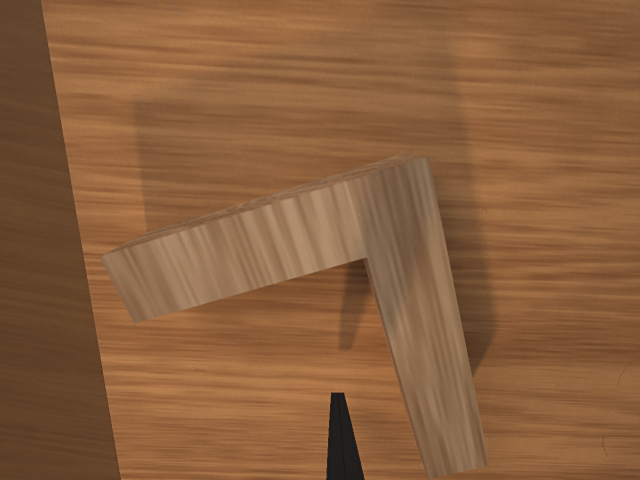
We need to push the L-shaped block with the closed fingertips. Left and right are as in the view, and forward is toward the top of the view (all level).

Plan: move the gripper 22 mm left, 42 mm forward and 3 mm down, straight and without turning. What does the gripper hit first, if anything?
Nothing
